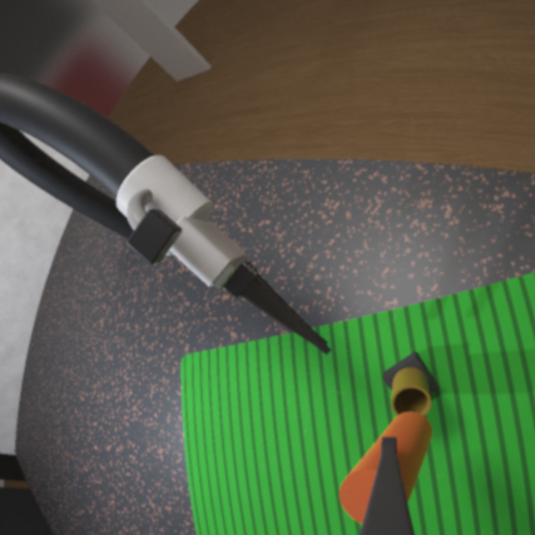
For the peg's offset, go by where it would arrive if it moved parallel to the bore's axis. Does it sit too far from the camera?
No.
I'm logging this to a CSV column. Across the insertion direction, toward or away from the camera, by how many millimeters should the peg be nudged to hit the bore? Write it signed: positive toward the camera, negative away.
-7.1
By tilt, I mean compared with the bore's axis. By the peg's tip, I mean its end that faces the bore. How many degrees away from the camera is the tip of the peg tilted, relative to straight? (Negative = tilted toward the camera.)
11.8°
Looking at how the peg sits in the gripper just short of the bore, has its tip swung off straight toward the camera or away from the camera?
Its tip has swung 11.8° away from the camera.
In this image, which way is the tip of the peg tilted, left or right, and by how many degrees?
Right, 9.5 degrees
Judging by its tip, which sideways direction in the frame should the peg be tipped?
Left
